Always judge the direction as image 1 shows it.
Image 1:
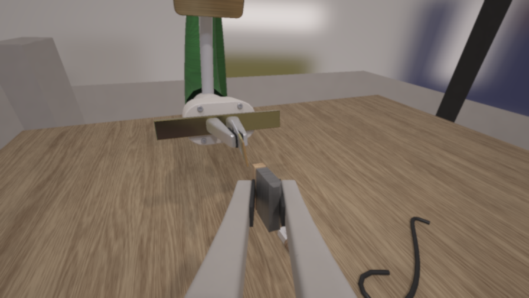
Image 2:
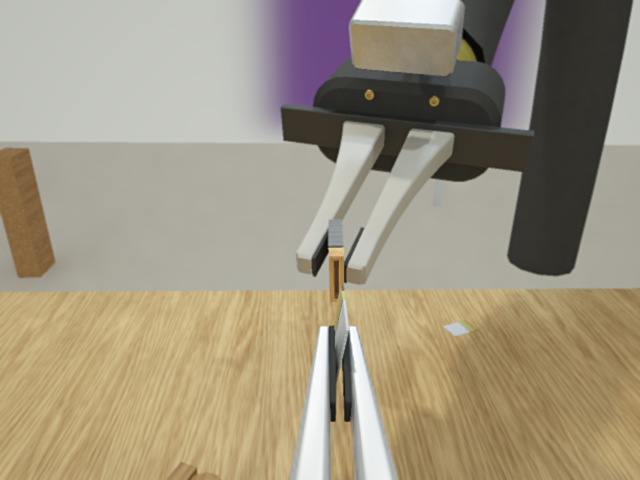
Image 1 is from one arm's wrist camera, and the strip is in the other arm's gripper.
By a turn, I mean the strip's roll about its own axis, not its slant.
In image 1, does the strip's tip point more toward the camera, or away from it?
Toward
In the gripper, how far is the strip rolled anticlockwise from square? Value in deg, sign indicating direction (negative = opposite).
+10
